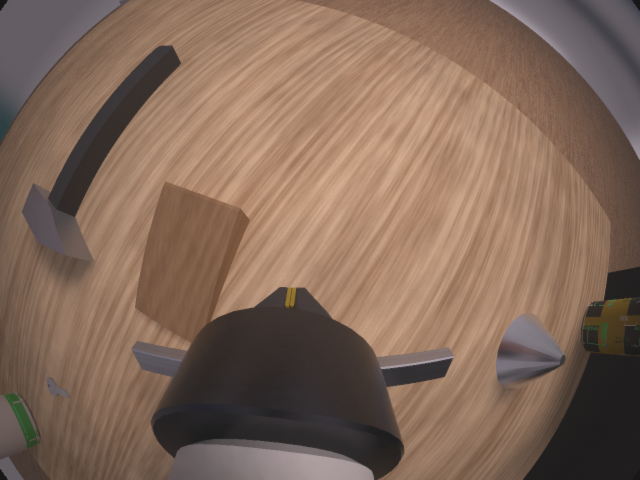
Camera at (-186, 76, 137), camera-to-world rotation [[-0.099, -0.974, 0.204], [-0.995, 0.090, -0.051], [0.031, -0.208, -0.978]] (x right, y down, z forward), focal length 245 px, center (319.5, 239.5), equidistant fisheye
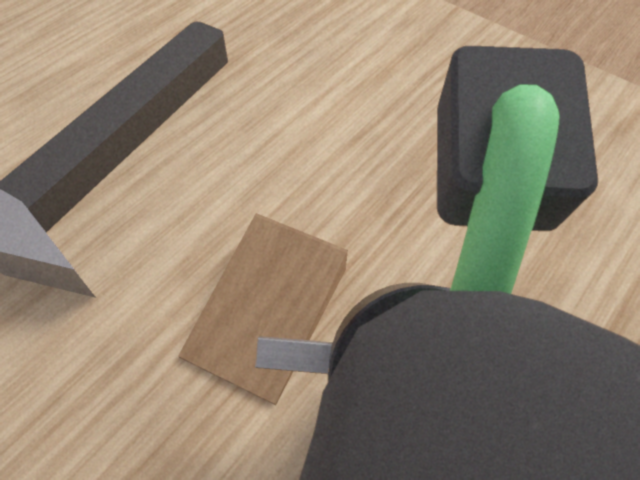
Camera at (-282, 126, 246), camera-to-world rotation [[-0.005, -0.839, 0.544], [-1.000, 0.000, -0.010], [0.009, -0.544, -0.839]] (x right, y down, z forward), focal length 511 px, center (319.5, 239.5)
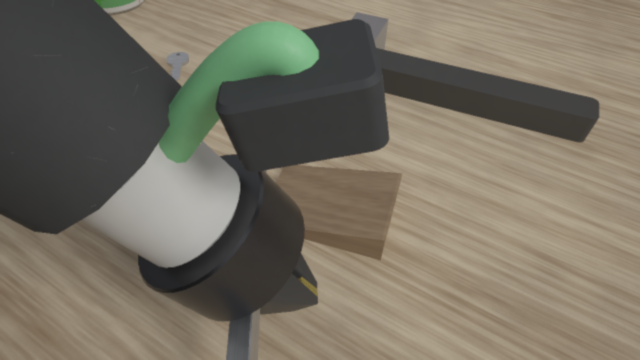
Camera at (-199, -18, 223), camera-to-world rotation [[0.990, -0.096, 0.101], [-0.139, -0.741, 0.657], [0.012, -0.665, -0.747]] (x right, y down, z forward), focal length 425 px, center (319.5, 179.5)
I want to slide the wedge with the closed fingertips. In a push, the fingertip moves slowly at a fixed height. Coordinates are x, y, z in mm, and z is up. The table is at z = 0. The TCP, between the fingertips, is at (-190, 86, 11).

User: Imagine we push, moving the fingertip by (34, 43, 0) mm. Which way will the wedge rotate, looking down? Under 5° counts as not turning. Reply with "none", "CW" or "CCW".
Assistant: CCW

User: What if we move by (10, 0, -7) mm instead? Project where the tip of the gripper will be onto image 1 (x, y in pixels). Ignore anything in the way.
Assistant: (292, 281)

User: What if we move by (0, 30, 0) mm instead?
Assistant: (236, 303)
